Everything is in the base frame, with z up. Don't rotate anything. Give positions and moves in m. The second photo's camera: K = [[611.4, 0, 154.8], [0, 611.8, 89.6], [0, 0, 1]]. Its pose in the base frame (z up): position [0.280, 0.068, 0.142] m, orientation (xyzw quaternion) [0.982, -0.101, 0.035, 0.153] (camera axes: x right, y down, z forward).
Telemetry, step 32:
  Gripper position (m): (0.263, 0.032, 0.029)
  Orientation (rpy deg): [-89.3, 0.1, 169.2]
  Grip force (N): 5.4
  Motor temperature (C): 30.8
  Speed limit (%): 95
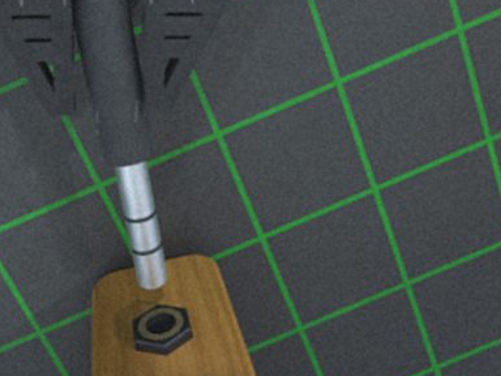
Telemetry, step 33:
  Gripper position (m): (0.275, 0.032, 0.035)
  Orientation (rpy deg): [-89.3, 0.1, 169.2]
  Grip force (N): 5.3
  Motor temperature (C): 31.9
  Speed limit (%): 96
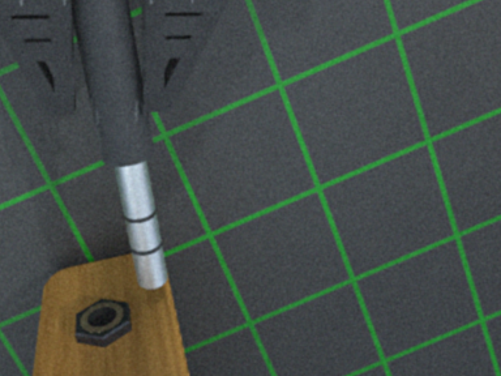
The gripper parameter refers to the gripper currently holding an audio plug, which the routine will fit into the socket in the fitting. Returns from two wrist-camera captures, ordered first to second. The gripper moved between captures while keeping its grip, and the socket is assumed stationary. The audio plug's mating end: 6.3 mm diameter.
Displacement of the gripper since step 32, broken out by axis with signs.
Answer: (0.012, 0.000, 0.006)

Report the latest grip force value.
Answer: 5.3 N
